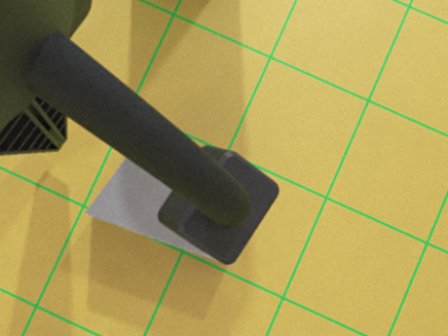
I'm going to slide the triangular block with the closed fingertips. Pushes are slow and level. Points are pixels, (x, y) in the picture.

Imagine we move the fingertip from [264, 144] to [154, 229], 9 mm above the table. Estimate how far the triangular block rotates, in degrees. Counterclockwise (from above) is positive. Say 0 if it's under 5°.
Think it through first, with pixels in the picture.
In the picture, it goes mostly left.
The center of mass is at [152, 208].
The push's line passes below the center of mass.
Pushing left, below the center of mass, turns it clockwise.
Answer: -32
